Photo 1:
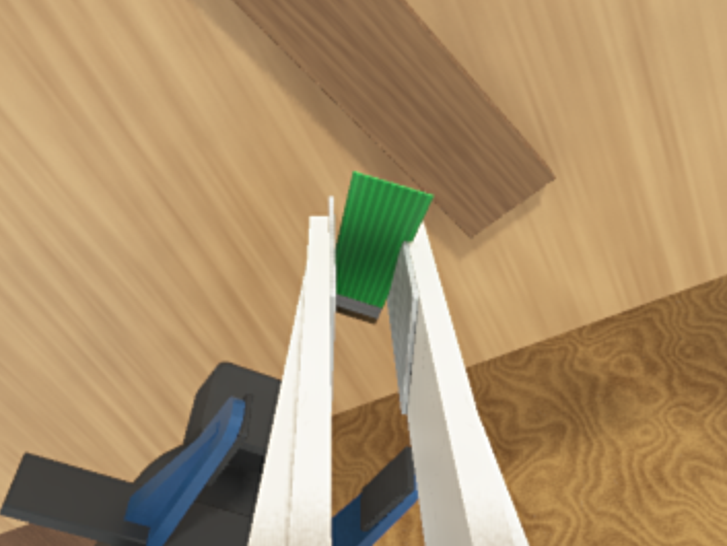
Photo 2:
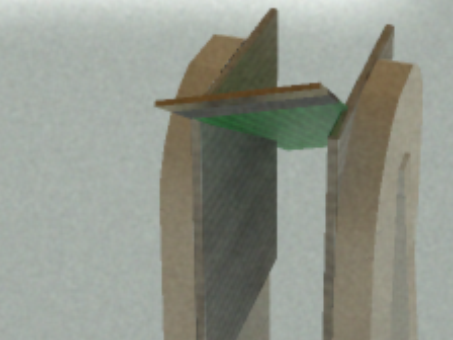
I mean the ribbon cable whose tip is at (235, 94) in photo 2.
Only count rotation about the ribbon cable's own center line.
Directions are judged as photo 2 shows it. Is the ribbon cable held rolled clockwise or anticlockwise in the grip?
anticlockwise
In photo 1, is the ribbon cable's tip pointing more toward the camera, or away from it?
away
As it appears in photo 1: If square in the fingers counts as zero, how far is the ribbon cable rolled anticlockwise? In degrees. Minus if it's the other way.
-16.3
